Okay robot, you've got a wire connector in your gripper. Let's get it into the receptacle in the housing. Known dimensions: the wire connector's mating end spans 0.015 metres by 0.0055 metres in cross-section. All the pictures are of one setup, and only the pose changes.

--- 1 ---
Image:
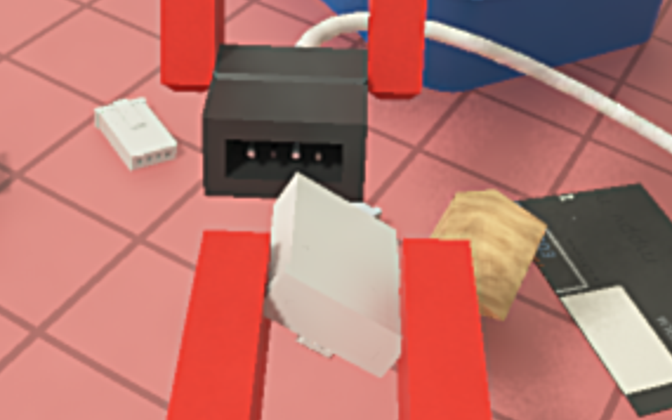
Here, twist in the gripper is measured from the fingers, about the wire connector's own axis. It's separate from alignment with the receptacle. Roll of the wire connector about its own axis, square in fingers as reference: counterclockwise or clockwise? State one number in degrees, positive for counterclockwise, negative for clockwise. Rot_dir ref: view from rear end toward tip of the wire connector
-32
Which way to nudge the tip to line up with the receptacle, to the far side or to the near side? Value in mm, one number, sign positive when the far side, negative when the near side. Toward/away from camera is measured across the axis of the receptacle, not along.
-2.9
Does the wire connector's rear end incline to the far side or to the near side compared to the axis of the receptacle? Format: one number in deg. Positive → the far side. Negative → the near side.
-5
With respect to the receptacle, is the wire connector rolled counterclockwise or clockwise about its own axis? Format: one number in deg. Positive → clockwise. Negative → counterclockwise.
32

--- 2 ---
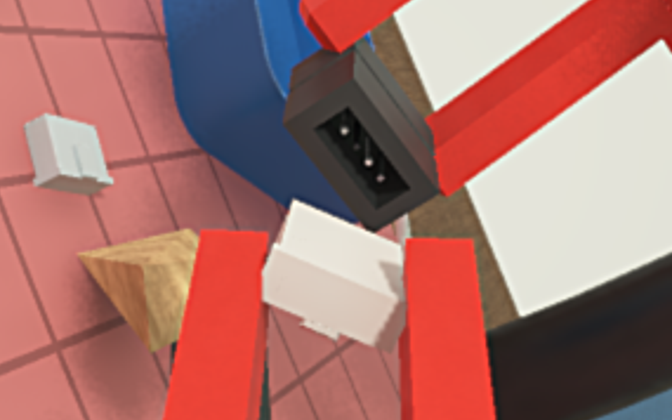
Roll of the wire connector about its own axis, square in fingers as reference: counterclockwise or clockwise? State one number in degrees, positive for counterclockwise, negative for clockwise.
-21
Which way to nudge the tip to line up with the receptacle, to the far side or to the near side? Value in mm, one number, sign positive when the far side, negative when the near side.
-3.4
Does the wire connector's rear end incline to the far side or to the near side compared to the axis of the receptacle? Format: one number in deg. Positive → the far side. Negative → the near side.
-14
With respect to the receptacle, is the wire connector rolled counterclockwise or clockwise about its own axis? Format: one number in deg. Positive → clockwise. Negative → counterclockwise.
-32

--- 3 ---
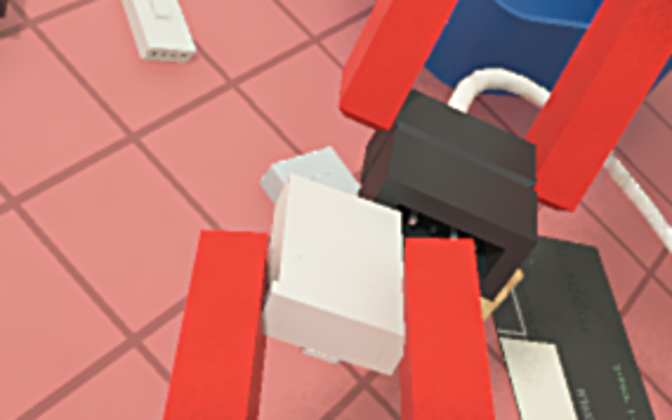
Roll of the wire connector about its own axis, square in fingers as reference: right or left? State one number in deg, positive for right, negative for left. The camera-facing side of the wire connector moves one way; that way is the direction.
21
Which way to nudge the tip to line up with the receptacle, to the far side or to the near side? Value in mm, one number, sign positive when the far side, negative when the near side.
4.3
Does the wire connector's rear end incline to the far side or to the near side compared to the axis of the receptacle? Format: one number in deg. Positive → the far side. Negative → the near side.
-5
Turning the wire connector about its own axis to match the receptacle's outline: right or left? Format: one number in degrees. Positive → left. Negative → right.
-2

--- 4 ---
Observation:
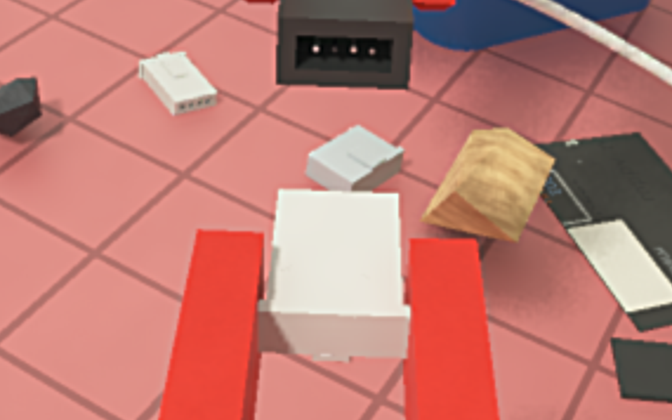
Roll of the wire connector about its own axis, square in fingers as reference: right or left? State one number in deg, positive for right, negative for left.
0
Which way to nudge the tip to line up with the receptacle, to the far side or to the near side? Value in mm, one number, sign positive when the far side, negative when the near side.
0.0
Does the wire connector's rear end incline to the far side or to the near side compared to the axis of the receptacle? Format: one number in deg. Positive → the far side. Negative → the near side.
0
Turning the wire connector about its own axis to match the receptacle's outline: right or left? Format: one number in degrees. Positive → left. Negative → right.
0

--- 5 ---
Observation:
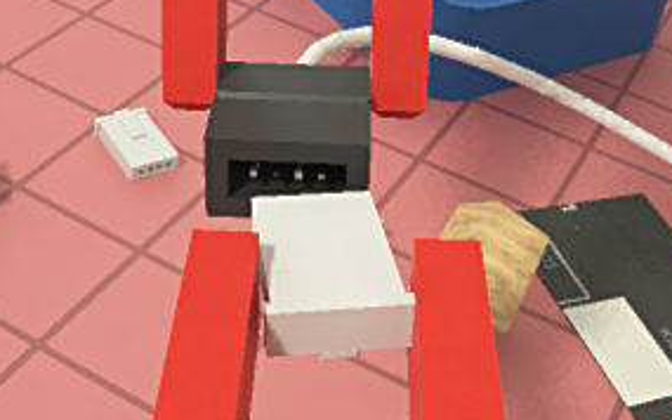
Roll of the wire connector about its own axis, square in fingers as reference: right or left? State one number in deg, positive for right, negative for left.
0
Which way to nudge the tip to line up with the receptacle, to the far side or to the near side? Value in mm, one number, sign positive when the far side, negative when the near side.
-0.8
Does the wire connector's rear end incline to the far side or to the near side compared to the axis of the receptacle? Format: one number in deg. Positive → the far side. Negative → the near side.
-3
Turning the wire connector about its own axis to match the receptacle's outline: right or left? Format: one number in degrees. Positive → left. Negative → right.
0

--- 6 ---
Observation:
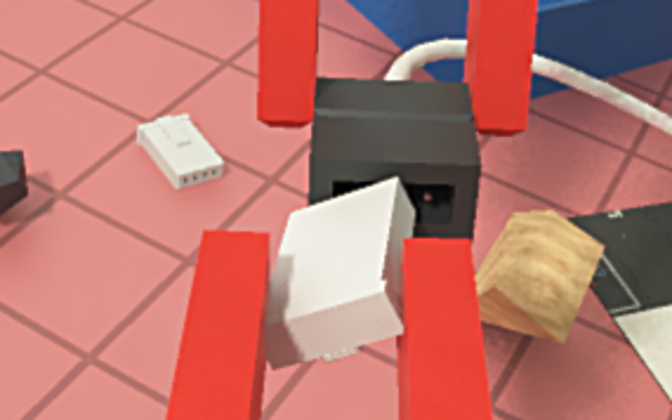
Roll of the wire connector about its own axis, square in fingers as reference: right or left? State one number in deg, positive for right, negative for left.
-27
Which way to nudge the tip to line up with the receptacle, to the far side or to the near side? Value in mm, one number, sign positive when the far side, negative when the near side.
-0.7
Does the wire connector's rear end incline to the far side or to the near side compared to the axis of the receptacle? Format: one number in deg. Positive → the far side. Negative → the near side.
-2
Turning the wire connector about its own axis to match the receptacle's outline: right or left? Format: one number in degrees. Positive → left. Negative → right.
-27
